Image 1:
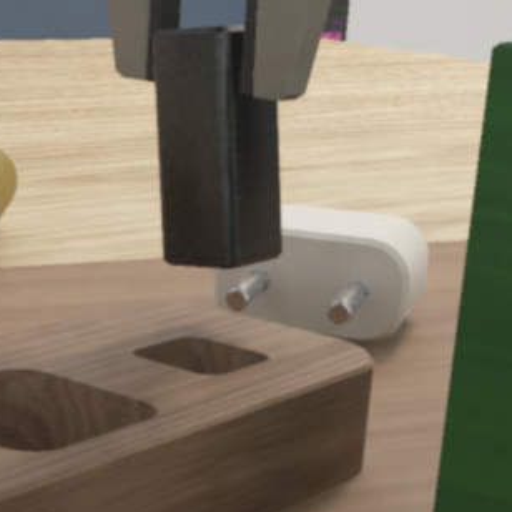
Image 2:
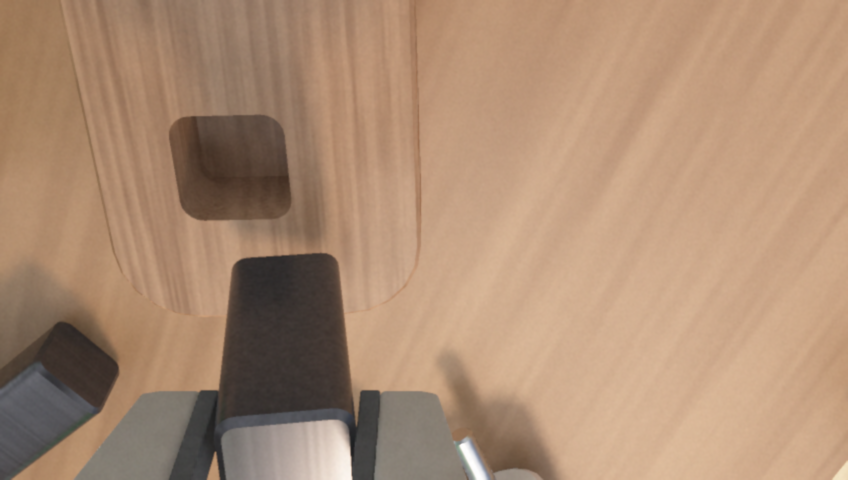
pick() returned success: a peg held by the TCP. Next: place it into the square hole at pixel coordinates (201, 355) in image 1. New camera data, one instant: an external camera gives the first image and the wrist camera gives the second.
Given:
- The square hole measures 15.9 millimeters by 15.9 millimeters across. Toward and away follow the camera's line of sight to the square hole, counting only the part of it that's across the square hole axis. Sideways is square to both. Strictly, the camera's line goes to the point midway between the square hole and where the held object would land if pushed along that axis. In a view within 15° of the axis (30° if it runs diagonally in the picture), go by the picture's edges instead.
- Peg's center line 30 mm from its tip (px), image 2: (288, 441)
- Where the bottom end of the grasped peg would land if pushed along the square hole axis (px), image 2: (297, 260)
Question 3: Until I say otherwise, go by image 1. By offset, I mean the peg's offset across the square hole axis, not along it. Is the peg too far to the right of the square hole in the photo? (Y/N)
Y
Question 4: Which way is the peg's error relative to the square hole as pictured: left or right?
Right
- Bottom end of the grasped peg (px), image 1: (223, 261)
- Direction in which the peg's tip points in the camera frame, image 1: [0.06, 0.97, 0.23]
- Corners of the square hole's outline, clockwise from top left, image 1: (123, 352), (190, 334), (277, 357), (213, 378)
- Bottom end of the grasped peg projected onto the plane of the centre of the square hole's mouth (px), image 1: (217, 327)
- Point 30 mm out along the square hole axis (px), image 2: (180, 280)
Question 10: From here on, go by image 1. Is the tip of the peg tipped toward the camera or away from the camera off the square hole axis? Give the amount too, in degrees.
Toward, 4.0 deg
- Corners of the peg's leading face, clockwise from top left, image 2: (236, 260), (332, 254), (336, 333), (245, 340)
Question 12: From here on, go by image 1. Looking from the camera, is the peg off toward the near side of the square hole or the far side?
Far side
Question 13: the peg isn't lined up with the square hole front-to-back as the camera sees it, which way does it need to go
forward, toward the camera
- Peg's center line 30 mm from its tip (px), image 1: (215, 60)
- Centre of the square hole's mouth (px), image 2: (231, 169)
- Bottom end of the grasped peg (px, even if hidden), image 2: (288, 298)
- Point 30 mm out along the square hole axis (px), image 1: (217, 148)
